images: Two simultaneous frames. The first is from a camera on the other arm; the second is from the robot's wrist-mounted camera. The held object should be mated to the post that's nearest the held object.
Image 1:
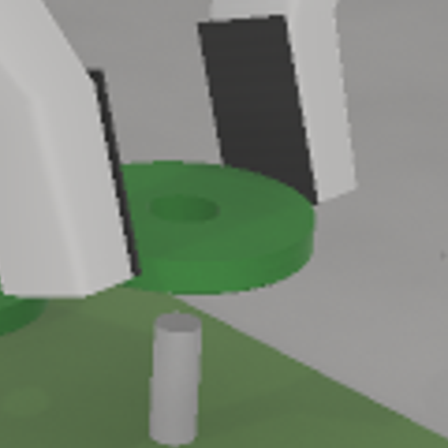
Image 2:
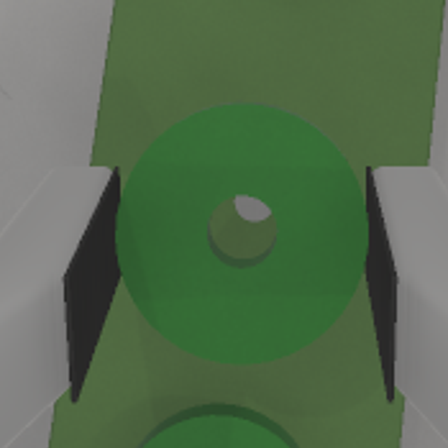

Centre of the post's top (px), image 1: [178, 322]
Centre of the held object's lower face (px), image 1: [182, 241]
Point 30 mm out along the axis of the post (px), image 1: [190, 111]
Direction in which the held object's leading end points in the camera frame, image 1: [-0.06, 0.93, 0.37]
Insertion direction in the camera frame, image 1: [-0.06, 0.93, 0.37]
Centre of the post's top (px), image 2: [254, 200]
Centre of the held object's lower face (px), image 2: [243, 224]
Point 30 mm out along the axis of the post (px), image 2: [245, 249]
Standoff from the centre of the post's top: 11 mm
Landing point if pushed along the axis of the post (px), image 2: [247, 208]
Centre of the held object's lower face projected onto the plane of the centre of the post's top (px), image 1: [177, 317]
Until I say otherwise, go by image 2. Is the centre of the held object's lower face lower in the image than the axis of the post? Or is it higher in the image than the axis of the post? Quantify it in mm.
1 mm lower
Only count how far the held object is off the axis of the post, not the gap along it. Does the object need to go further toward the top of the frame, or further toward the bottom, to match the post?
Further toward the top
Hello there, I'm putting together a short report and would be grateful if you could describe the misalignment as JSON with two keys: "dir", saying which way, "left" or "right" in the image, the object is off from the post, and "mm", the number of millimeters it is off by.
{"dir": "left", "mm": 1}
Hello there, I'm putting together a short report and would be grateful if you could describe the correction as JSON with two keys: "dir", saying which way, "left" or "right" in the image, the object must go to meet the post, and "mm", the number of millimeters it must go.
{"dir": "right", "mm": 1}
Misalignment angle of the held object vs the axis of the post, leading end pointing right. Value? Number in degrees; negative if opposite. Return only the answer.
0.0
